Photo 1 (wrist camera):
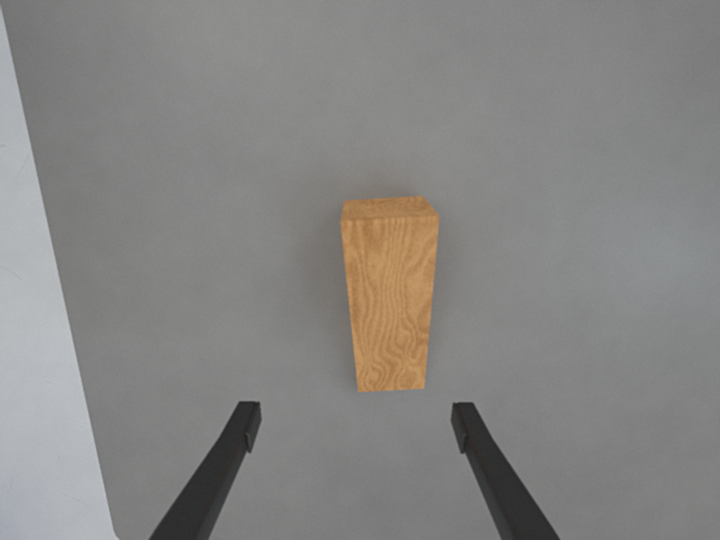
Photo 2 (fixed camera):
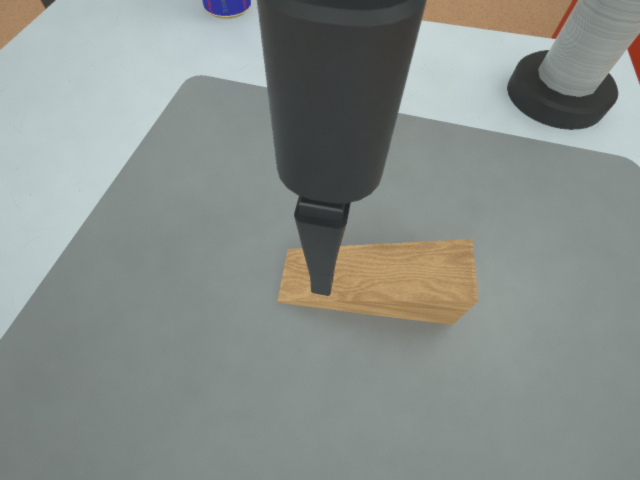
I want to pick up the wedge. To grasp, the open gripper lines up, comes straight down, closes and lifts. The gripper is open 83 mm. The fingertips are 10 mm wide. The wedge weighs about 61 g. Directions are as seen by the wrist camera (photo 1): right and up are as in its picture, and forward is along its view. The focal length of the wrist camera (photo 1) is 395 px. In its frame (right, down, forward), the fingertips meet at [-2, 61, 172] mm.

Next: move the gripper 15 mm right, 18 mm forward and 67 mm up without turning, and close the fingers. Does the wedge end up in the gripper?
Yes

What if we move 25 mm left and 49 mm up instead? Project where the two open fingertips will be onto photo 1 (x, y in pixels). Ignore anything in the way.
[204, 297] and [394, 299]

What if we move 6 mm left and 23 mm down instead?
[247, 462] and [437, 463]

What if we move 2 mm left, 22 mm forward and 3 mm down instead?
[268, 401] and [437, 401]
